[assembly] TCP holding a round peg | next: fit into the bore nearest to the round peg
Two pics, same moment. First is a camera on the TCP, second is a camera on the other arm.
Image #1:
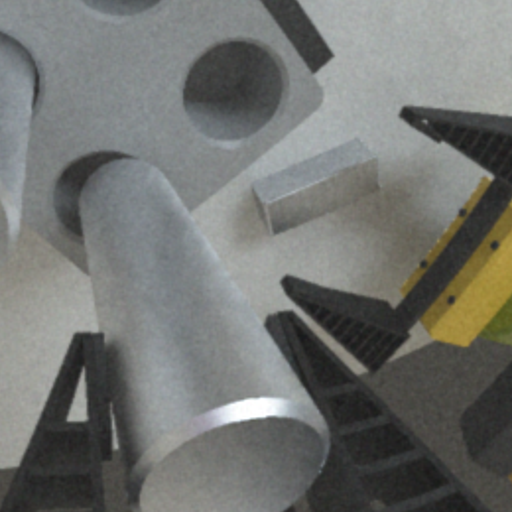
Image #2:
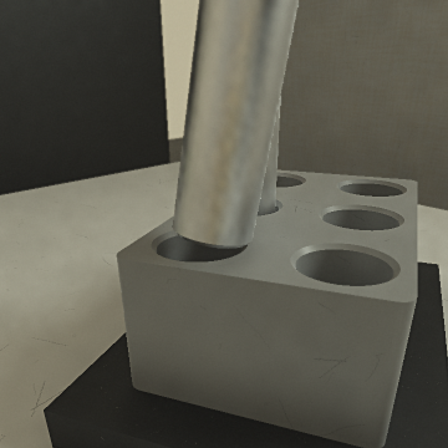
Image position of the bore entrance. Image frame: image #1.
(103, 201)
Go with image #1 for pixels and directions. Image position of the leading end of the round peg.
(125, 201)
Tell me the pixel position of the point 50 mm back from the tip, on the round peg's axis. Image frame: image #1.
(155, 278)
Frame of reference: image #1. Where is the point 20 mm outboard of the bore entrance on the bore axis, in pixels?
(109, 236)
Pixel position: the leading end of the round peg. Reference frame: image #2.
(212, 236)
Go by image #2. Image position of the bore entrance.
(199, 243)
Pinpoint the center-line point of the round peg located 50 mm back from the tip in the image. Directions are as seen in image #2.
(235, 85)
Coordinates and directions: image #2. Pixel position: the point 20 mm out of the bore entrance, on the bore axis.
(197, 189)
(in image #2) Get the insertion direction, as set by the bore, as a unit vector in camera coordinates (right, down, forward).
[0.00, 0.88, 0.47]
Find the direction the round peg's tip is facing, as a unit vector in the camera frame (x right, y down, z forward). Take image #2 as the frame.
[-0.16, 0.90, 0.40]
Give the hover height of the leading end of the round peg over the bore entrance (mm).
4.4 mm
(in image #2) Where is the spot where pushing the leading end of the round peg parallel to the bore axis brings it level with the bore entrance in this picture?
(212, 247)
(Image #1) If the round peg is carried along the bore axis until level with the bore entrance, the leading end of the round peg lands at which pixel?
(123, 194)
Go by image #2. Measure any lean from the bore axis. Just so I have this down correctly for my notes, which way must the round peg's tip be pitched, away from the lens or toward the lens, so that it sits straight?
Away
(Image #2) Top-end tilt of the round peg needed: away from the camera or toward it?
The top end needs tilting 3° toward the camera.
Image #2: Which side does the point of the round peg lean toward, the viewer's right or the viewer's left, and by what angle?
The viewer's left, 10°
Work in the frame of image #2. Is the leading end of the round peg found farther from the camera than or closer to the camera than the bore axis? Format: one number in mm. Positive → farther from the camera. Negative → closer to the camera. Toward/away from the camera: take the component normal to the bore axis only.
-4.8
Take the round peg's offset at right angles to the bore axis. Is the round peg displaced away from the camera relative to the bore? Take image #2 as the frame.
No
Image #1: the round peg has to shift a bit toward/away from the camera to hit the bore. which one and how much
away, 1.0 mm
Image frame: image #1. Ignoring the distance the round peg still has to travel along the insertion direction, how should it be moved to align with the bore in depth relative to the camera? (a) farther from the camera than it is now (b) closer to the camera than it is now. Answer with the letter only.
a
